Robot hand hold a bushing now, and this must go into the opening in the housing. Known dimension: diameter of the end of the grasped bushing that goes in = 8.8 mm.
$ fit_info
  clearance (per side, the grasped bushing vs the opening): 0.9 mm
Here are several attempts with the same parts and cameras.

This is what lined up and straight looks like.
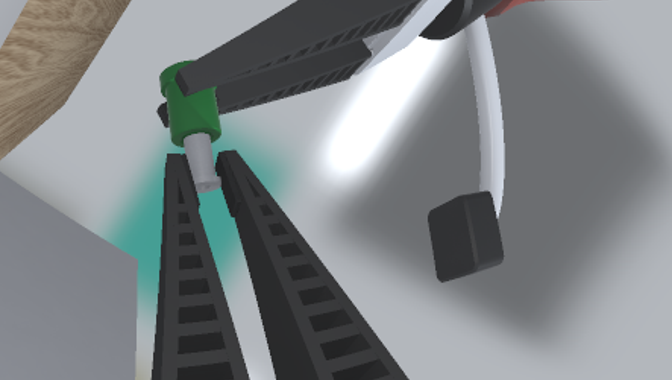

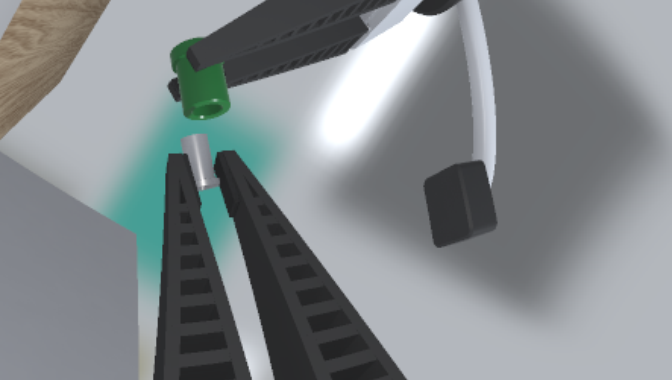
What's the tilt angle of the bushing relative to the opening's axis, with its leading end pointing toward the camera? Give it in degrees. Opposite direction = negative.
7
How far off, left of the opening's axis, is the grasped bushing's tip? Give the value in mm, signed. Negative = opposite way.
5.9
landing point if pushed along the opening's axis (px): (188, 106)

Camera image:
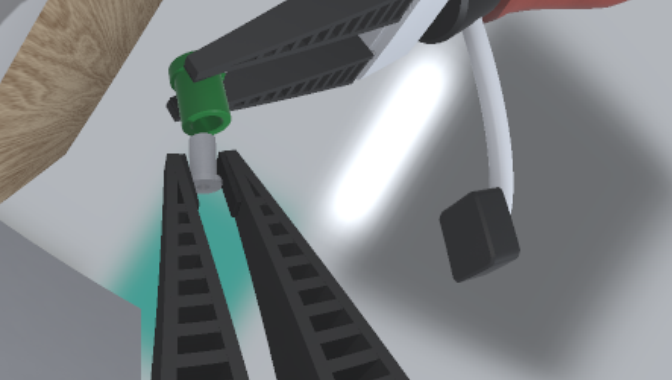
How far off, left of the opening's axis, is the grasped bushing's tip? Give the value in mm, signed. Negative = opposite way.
2.4
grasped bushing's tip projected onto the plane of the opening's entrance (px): (200, 128)

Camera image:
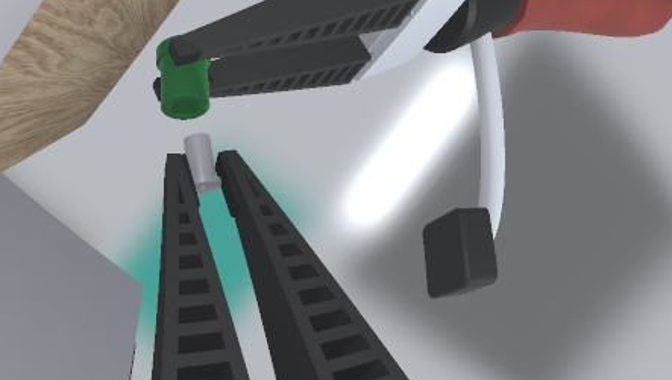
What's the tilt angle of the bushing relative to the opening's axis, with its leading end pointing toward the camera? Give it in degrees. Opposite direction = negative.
4
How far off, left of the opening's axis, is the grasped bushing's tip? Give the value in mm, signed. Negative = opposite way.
-3.4
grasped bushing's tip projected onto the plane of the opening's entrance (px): (195, 108)

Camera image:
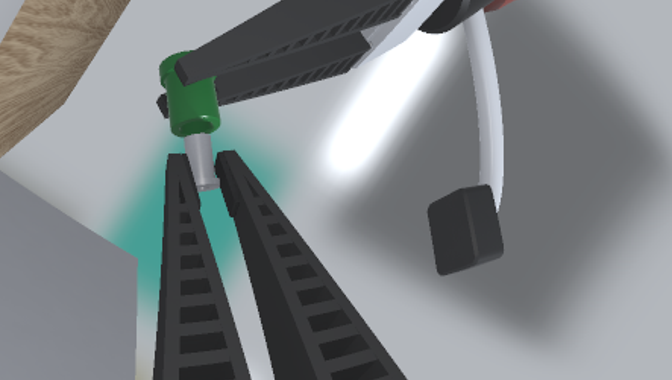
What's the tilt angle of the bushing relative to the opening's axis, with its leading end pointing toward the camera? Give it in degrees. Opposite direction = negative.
6
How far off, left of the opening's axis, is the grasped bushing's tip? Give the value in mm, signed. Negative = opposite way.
0.1
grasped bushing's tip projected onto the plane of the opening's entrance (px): (195, 128)

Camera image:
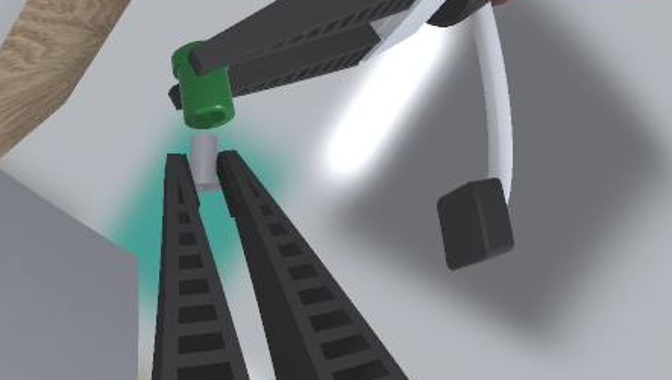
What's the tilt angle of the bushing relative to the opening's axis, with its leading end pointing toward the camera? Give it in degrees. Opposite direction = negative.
1
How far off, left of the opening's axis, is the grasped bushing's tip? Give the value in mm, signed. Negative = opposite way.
2.9
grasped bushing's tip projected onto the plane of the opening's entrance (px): (202, 125)

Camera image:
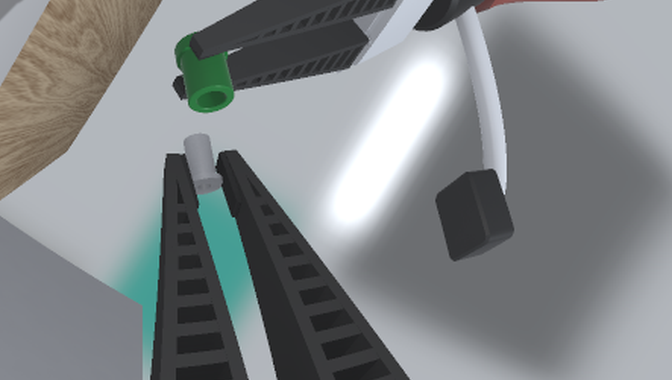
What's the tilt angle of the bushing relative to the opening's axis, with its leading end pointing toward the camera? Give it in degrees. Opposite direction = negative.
-1
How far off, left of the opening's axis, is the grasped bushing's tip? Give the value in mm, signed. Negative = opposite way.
7.6
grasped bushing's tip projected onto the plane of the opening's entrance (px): (189, 100)

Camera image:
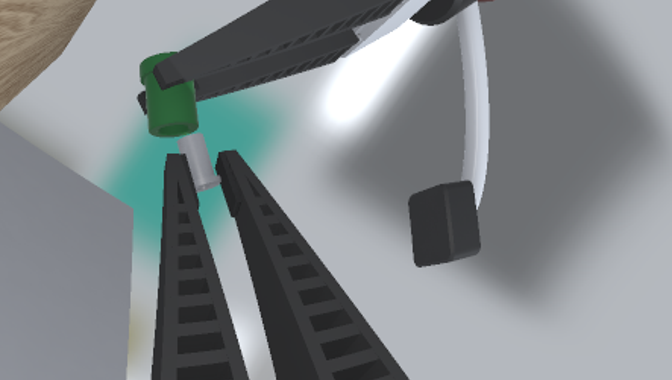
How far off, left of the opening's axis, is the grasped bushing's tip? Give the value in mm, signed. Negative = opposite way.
-5.0
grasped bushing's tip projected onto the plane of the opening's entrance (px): (188, 127)
